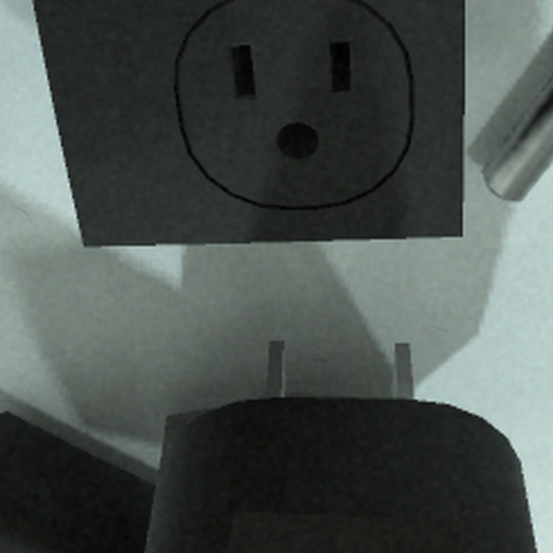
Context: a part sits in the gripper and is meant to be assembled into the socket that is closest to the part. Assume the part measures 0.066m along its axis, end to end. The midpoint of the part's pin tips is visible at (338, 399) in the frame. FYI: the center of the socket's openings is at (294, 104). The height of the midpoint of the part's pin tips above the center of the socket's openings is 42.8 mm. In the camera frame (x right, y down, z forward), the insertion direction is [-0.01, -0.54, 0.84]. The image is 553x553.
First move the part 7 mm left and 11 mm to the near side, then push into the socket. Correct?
No. Tilt the part's tail end 3° to the far side, pivoting on its leading end. Twist it 4° counterclockwise, as seen from its tail end. Then make that move, and guide it straight in.

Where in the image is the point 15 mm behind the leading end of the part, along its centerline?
(338, 503)

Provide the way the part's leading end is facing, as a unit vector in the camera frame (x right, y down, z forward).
[-0.03, -0.50, 0.87]

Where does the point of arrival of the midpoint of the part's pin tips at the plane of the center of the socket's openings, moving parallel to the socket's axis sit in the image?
(344, 178)
